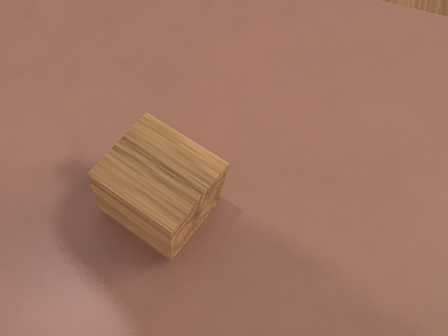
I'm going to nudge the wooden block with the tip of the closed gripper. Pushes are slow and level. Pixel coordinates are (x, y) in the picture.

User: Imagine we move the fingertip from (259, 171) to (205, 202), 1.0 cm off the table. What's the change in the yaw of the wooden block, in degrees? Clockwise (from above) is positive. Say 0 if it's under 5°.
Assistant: 19
